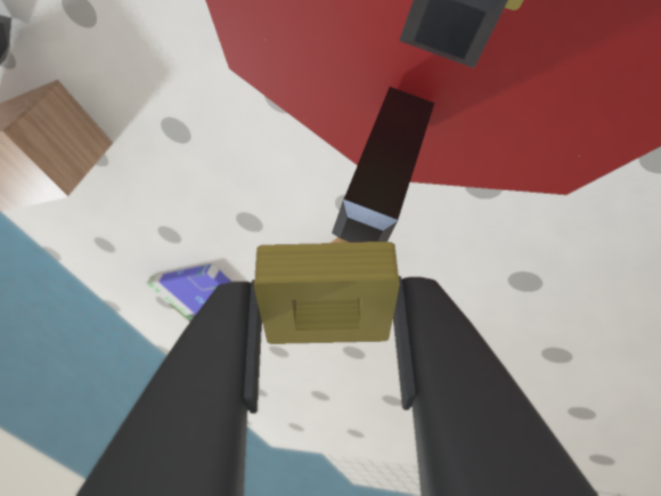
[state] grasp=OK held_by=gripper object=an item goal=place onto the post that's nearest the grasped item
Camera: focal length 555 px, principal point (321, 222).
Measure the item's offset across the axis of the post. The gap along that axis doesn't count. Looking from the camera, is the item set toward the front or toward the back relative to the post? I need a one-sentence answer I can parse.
It is set toward the back.

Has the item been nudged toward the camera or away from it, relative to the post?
Away from it

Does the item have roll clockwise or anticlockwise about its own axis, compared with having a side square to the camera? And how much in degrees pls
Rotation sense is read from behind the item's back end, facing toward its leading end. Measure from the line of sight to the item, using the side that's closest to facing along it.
0°

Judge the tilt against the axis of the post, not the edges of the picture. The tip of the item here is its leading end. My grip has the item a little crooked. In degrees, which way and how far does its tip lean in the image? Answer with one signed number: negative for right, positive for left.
19°

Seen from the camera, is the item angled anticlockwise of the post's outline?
Yes

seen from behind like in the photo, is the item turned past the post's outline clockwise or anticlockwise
anticlockwise

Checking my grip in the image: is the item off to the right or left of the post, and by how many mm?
Left, 3.2 mm

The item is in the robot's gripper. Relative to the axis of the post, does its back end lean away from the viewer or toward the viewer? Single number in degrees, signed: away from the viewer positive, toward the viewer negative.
1

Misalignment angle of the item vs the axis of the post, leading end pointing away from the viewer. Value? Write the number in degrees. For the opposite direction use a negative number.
-1

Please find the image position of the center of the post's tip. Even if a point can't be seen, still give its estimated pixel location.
(360, 234)

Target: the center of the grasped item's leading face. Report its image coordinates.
(326, 277)

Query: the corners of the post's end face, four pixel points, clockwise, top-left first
(347, 216), (383, 230), (373, 251), (339, 238)

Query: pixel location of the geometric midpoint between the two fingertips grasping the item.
(326, 287)

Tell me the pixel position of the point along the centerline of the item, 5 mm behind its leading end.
(327, 301)

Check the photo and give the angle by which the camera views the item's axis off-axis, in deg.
59

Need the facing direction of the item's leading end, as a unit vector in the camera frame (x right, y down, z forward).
[-0.02, -0.81, 0.59]

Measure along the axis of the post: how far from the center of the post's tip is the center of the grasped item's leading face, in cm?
1.08 cm

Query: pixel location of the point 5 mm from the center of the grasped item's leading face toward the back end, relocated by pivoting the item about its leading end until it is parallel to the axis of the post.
(318, 299)
